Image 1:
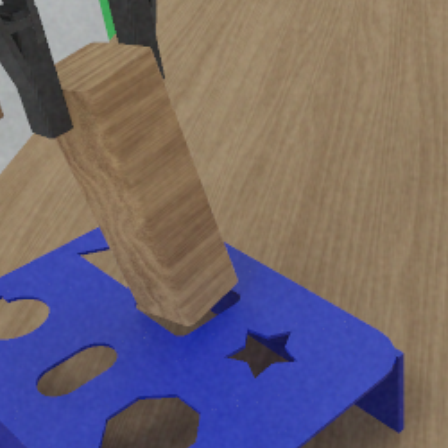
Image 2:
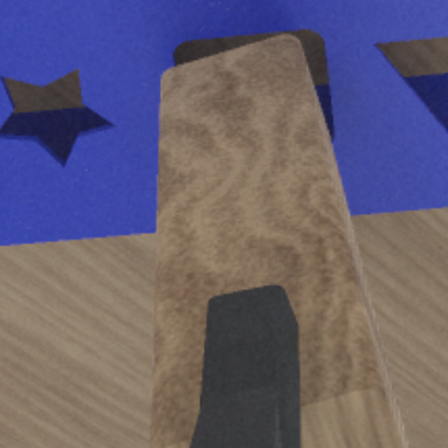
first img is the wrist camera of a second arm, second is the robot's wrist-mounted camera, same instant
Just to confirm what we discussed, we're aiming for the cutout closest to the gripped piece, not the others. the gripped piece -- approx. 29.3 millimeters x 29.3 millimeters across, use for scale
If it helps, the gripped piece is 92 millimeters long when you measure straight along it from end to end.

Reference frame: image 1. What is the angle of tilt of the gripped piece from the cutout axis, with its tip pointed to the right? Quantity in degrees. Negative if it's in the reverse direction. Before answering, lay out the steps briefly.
Tip at [188, 293]
50 mm back along its center line: [140, 181]
If it were straight, that would be at [161, 178]
The difference has a component of 21.7 px to the left
At about 3.01 px/mm, that's 21.7 / 3.01 = 7.2 mm
Its rear end leans asin(7.2 / 50) = 8° that way, so its tip points to the right
So: 8

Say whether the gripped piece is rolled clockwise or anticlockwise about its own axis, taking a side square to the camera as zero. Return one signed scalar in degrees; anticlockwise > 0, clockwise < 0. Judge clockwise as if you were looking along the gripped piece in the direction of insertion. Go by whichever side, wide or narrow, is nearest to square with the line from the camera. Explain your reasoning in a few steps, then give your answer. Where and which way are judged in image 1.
Across its tip, its midline runs from [162, 317] to [213, 270]
Square to the camera, that would run from [152, 308] to [224, 279]
So it's rolled about 33° anticlockwise
So: 33

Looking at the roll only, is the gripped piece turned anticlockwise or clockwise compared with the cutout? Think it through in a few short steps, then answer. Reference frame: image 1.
Across its tip, its midline runs from [162, 317] to [213, 270]
Matched to the cutout, that would run from [158, 315] to [217, 272]
So it's rolled about 9° anticlockwise
So: anticlockwise
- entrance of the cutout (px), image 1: [187, 301]
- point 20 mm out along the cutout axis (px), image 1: [177, 259]
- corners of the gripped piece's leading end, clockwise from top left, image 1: [136, 308], [186, 262], [241, 279], [190, 327]
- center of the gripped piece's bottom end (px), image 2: [247, 111]
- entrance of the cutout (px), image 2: [255, 97]
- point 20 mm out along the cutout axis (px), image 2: [254, 161]
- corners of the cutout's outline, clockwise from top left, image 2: [169, 42], [323, 27], [336, 148], [192, 161]
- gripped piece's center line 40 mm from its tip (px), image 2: [262, 235]
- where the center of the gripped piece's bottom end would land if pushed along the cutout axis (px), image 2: [247, 98]
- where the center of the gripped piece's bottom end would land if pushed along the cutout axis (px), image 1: [190, 302]

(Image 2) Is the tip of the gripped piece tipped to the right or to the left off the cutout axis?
left

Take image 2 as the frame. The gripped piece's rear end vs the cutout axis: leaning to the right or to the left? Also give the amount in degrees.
right, 5°
